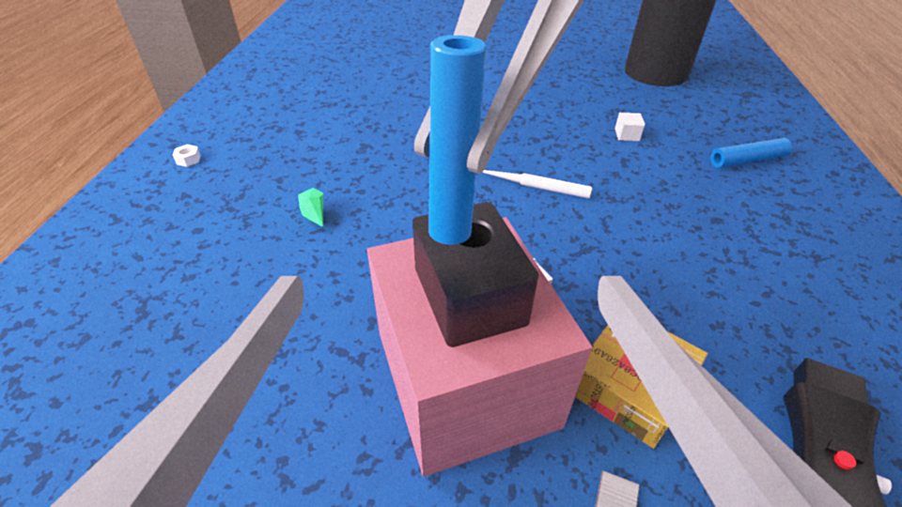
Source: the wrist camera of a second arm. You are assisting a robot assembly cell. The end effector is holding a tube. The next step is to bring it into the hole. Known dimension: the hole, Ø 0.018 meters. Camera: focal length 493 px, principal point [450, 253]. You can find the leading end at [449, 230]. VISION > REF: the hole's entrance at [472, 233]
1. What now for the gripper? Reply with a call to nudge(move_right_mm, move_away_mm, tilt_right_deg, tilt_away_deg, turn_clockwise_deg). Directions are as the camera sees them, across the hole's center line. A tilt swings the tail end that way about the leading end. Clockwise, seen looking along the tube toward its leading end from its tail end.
nudge(10.2, 19.6, -2, -3, 0)
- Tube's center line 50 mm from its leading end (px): [455, 119]
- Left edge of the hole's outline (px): [453, 232]
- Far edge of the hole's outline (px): [473, 220]
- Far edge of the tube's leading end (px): [450, 218]
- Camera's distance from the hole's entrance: 23.3 cm
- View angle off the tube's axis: 51°
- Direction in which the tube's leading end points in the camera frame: [-0.04, 0.75, 0.66]
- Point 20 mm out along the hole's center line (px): [474, 199]
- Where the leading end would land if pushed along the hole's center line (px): [449, 261]
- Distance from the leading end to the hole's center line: 22.1 mm
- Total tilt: 3°
